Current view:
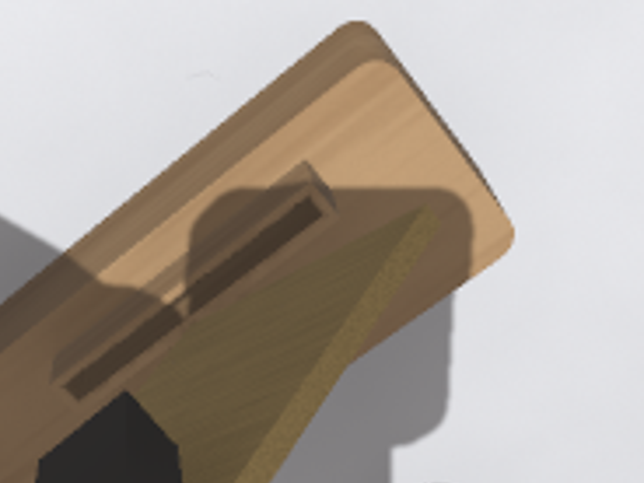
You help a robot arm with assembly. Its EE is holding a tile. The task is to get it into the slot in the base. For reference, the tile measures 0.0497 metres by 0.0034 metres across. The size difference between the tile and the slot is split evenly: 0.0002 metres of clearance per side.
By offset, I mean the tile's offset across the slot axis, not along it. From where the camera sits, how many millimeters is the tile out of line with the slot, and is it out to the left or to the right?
18 mm, to the right
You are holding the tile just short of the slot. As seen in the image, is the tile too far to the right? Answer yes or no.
Yes
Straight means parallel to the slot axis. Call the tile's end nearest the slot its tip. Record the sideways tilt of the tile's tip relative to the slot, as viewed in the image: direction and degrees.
Right, 30°
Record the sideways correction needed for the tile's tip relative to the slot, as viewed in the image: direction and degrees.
Left, 30°
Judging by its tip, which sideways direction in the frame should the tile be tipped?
Left
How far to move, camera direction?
8 mm away from the camera.
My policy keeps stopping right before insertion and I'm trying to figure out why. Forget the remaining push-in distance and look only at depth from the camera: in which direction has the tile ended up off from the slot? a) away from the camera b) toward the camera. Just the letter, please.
b
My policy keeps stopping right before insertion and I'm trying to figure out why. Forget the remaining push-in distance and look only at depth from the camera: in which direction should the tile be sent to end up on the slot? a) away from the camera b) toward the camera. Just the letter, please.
a
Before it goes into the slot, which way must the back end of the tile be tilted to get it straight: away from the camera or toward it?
The back end must be tilted 13° toward the camera.
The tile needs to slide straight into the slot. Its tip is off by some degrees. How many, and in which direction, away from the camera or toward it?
13 degrees, toward the camera.
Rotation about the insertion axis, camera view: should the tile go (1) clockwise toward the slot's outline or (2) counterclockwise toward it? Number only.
1
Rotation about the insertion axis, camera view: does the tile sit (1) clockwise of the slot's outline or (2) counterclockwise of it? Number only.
2
